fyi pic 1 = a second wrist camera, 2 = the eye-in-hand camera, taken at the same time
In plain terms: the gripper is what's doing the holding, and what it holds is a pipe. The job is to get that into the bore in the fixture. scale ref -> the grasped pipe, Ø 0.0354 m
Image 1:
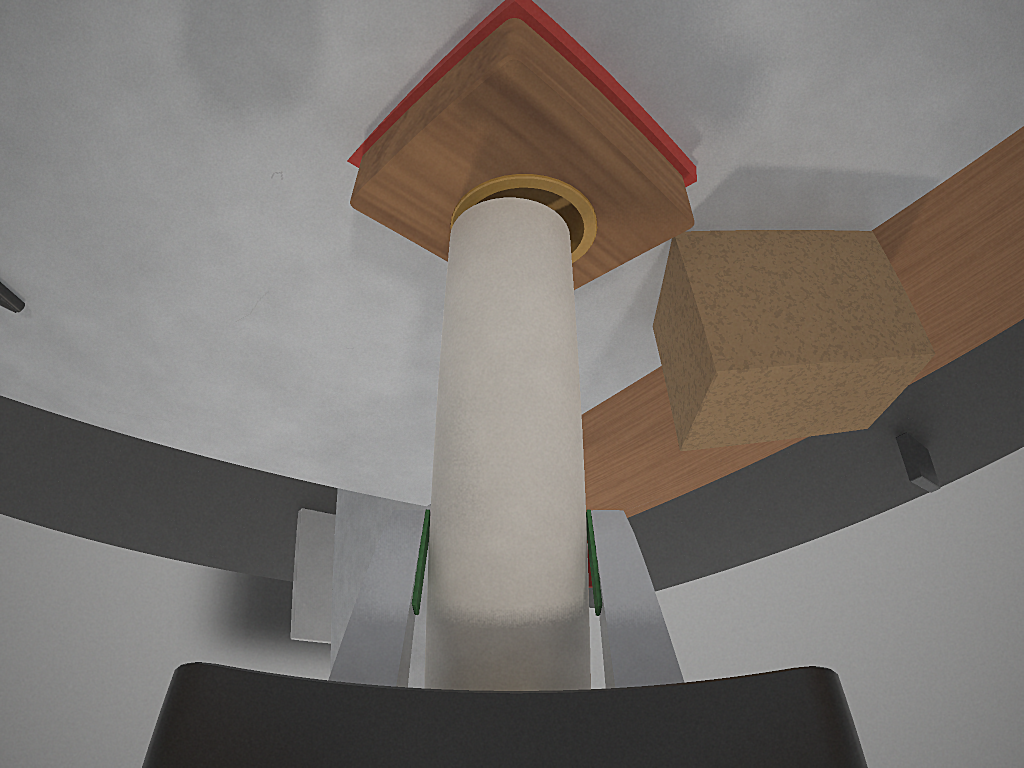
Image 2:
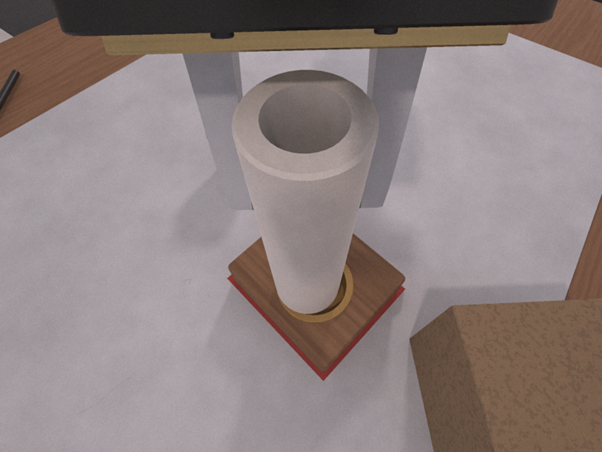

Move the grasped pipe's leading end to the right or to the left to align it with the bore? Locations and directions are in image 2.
Right

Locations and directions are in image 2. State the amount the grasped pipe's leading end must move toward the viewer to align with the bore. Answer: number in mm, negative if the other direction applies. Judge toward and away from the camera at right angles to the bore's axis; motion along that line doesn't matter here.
-0.5

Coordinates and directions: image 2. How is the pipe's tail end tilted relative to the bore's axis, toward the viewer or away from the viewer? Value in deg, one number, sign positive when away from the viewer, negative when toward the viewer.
0
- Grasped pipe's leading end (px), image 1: (510, 240)
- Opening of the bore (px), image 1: (524, 231)
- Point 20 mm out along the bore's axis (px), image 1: (524, 284)
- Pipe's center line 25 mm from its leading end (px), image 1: (509, 309)
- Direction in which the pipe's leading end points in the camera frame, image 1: [0.00, -0.89, 0.46]
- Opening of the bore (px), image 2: (314, 283)
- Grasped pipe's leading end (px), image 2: (307, 282)
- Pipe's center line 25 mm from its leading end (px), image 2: (307, 266)
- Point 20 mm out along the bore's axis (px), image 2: (315, 270)
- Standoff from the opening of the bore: 3.2 mm
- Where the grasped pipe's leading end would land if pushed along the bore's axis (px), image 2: (307, 283)
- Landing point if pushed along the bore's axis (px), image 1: (510, 232)

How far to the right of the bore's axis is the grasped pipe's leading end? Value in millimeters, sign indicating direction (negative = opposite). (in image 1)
-4.1

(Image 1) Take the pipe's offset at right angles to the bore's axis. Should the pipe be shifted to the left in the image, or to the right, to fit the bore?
It should be shifted to the right.
